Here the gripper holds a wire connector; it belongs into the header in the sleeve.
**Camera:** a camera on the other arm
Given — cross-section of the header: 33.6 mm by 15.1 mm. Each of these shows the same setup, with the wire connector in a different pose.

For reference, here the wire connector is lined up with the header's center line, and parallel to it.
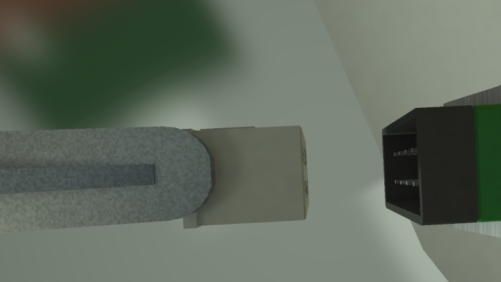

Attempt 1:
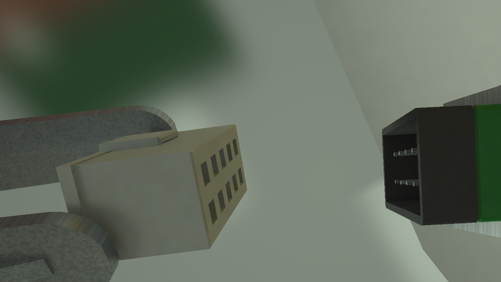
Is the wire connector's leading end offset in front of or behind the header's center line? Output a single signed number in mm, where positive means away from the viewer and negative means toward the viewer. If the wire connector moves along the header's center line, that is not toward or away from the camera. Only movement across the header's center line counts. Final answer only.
-5.6
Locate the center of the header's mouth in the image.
(398, 167)
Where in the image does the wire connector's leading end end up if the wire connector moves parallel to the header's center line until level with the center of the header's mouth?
(403, 165)

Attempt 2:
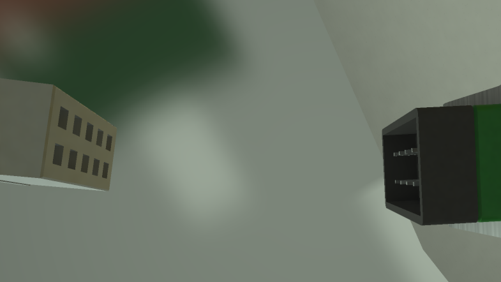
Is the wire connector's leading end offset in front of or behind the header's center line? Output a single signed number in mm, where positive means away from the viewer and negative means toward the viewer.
0.7
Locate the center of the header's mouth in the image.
(398, 167)
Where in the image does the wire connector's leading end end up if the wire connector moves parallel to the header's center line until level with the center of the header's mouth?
(396, 132)

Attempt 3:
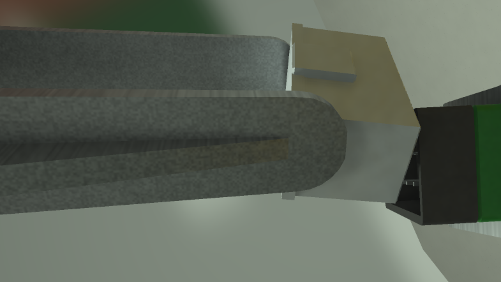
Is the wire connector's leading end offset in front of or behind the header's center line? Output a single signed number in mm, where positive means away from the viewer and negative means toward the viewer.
-4.2
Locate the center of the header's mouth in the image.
(398, 167)
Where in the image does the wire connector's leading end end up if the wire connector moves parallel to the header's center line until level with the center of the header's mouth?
(400, 111)

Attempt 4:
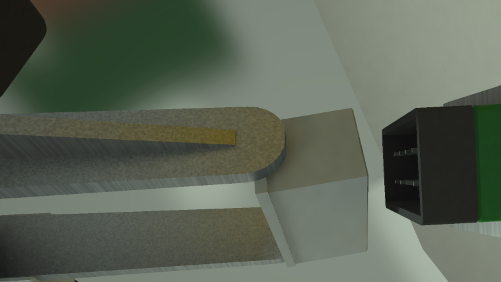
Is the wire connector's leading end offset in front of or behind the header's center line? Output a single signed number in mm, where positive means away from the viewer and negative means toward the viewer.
5.3
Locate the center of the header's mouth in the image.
(398, 167)
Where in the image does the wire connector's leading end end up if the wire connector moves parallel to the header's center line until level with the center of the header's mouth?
(394, 186)

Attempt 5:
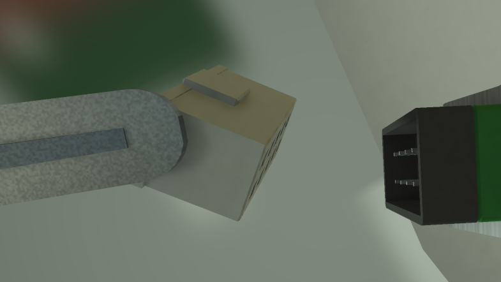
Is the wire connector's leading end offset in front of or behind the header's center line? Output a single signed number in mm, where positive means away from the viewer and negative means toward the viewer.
2.1
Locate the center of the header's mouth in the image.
(398, 167)
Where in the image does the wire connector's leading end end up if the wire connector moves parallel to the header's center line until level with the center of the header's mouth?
(395, 145)

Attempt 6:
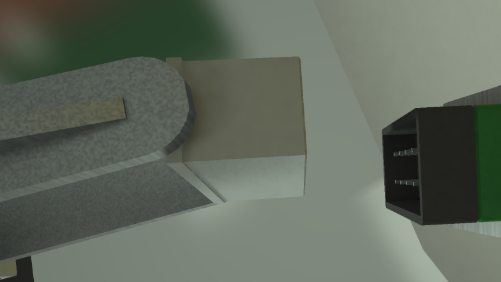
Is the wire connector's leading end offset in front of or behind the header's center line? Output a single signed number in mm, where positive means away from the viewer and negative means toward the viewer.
-6.4
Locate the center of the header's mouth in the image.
(398, 167)
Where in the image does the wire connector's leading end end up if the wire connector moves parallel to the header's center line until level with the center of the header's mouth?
(403, 134)

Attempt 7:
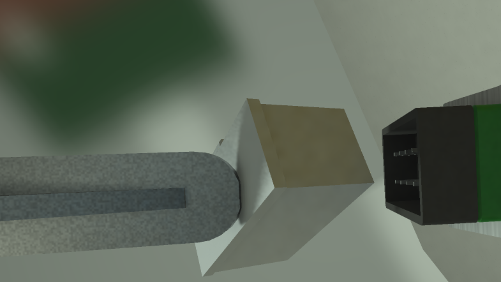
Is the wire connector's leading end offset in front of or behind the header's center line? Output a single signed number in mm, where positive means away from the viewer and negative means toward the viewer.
0.5
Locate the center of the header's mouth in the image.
(398, 167)
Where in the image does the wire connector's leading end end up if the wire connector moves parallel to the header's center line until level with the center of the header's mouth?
(398, 188)
